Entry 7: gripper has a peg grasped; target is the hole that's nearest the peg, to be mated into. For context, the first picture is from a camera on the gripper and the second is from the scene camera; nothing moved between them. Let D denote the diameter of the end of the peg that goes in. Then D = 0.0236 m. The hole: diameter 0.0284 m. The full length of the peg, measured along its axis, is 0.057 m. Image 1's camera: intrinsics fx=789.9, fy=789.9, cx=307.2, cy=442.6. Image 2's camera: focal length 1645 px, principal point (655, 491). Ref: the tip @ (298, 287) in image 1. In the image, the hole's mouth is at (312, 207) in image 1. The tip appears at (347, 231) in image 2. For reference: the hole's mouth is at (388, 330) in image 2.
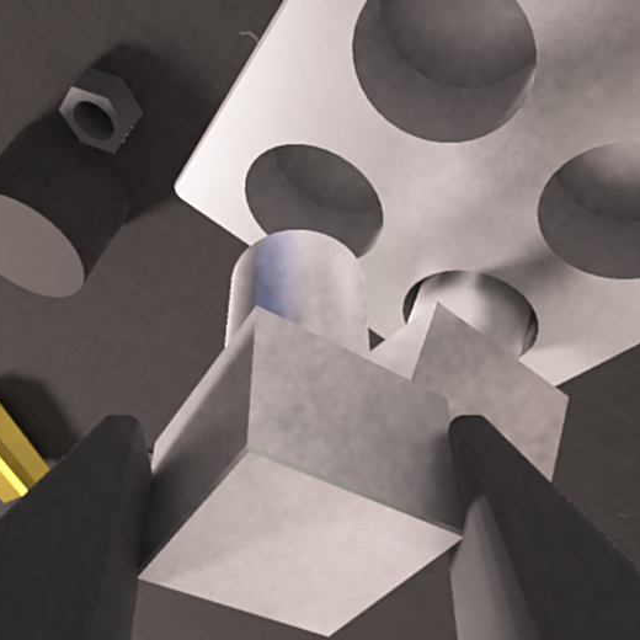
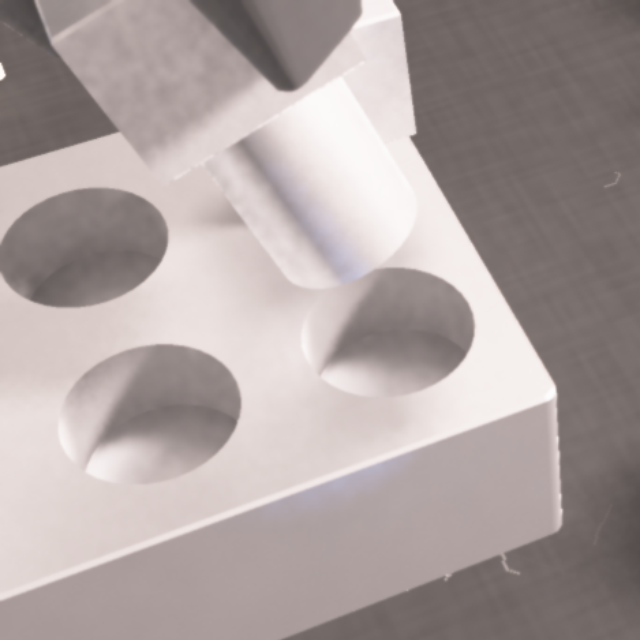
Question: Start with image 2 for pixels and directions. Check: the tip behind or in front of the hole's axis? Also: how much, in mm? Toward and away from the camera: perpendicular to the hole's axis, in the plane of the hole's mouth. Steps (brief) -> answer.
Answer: Image 2: tip at (347, 231), hole at (388, 330)
Image 1: tip at (298, 287), hole at (312, 207)
Let g be the gap along the axis, d the offset away from image 2's camera, and s the offset to the right in image 2
s ≈ -3.6 mm
In image 2 it looks 16.0 mm out along the axis: 0.67 g + 0.74 d + 0.01 s = 16.0
In image 1 it looks 3.9 mm across the axis (right is positive): 0.91 d - 0.41 s = 3.9
Solving: g = 21.0 mm, d = 2.7 mm
Final answer: behind, 2.7 mm
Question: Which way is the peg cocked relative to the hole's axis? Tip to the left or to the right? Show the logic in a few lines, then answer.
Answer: Tip at (347, 231)
30 mm back along its center line: (245, 83)
If it were straight, that would be at (319, 78)
The difference has a component of 74.2 px to the left
At about 7.24 px/mm, that's 74.2 / 7.24 = 10.2 mm
Its rear end leans asin(10.2 / 30) = 20° that way, so its tip points to the right
Final answer: right
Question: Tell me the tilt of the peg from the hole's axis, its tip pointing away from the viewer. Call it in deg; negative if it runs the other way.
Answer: -7
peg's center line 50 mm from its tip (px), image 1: (295, 513)
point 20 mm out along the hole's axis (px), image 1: (277, 280)
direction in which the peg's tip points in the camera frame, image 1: [0.00, -0.75, 0.66]
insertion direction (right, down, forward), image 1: [0.33, -0.80, 0.50]
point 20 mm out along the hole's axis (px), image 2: (374, 244)
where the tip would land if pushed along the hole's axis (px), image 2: (364, 322)
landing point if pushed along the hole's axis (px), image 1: (334, 209)
